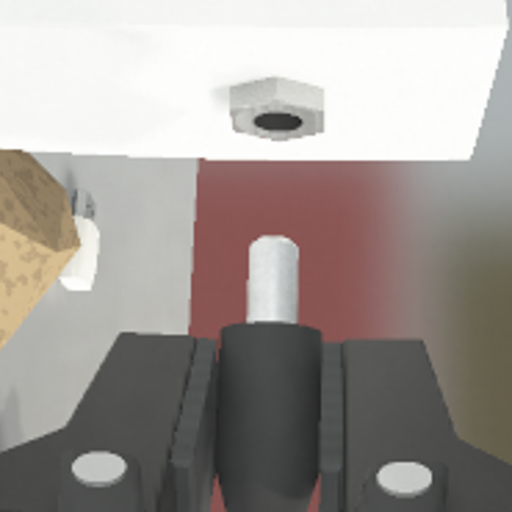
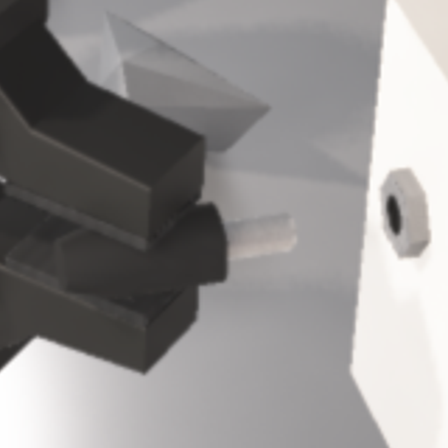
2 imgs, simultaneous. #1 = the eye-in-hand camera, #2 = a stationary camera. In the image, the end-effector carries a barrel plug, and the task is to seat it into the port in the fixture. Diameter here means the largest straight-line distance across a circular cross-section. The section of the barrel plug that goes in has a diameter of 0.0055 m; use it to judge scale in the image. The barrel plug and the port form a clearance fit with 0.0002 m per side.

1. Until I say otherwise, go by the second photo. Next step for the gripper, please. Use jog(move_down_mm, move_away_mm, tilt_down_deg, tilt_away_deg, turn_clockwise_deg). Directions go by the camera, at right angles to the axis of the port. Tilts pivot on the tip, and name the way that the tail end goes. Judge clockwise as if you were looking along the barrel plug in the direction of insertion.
jog(0.0, 0.0, 0, 0, 0)
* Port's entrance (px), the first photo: [277, 121]
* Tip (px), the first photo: [274, 241]
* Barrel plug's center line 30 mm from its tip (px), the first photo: [266, 500]
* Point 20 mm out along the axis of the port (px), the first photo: [273, 282]
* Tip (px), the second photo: [292, 230]
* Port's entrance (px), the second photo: [394, 215]
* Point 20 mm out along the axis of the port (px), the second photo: [258, 235]
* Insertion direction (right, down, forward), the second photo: [0.97, -0.13, 0.19]
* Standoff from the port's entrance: 15.1 mm
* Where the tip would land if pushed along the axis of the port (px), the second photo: [394, 215]
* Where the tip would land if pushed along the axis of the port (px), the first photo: [277, 122]
